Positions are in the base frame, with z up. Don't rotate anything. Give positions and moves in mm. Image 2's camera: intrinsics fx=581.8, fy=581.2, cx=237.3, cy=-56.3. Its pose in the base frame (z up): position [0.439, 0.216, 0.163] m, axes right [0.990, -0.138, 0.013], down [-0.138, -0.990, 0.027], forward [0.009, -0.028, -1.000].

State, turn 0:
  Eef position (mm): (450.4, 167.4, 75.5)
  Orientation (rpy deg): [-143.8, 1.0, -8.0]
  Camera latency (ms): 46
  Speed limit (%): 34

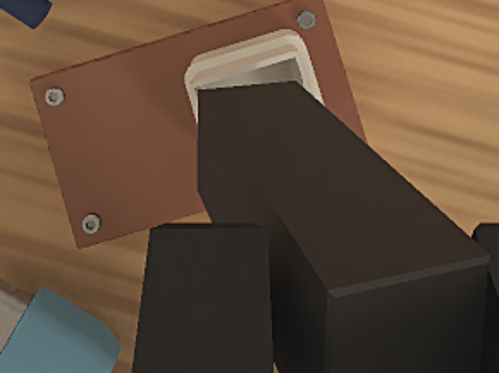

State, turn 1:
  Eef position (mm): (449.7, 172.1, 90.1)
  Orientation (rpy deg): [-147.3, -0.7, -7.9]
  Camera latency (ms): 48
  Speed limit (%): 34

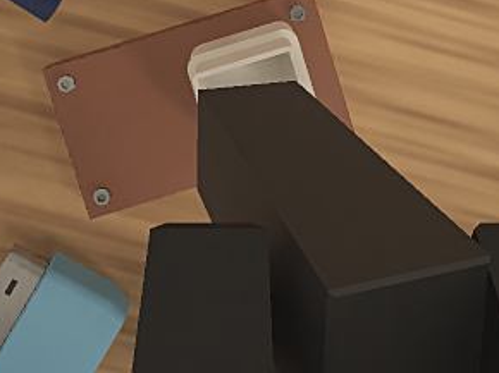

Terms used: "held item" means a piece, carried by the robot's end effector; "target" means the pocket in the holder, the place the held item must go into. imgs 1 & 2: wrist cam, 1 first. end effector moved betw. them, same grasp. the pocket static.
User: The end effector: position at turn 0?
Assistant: (450.4, 167.4, 75.5)
